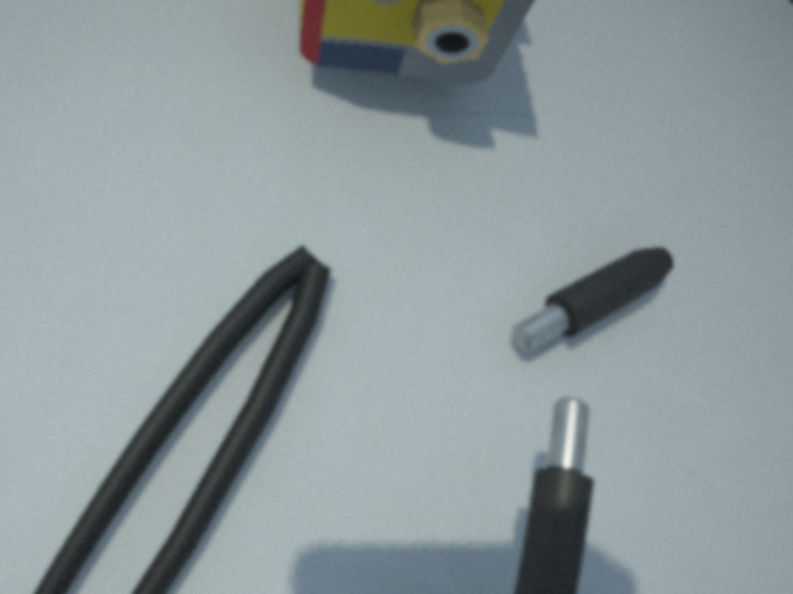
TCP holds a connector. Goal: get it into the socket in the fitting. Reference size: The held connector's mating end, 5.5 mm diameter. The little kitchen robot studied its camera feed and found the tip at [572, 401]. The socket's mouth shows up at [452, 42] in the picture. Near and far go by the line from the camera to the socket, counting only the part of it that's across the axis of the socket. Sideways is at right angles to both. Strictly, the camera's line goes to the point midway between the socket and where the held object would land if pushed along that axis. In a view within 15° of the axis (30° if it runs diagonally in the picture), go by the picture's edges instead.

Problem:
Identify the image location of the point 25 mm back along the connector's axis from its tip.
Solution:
[548, 574]
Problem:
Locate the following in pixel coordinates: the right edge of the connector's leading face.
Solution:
[584, 403]
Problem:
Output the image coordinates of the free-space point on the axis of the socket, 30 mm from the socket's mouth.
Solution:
[472, 183]
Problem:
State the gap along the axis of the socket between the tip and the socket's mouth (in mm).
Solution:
62.3 mm
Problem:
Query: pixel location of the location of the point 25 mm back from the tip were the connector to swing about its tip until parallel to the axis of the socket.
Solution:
[567, 575]
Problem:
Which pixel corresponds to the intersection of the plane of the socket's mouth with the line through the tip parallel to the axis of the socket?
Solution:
[528, 60]
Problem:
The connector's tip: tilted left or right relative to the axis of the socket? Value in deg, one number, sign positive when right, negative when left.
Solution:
7
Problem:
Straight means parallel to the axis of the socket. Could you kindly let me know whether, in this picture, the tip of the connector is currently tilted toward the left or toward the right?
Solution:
The tip is tilted toward the right.
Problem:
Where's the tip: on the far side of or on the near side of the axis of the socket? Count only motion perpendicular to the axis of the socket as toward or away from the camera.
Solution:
far side
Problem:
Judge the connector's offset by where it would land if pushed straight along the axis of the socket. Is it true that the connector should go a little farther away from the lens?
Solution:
No
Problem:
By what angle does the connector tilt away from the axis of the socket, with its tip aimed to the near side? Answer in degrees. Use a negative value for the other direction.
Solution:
-8
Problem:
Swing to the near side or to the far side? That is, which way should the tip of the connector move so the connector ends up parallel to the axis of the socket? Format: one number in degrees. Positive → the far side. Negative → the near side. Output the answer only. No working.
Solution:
-8
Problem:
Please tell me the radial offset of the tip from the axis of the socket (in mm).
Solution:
14.2 mm
